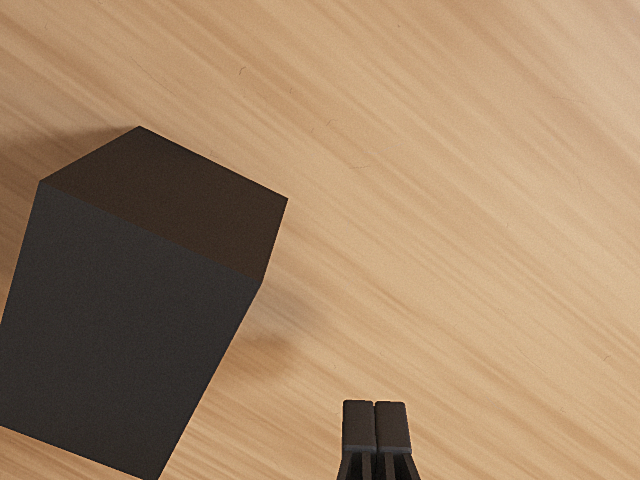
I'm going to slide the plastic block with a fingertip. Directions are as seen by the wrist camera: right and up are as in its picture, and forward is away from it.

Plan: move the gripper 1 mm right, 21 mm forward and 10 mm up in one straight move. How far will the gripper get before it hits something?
All the way

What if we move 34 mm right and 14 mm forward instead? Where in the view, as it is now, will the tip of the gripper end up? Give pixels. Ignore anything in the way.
(479, 407)

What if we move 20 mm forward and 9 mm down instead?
(365, 426)
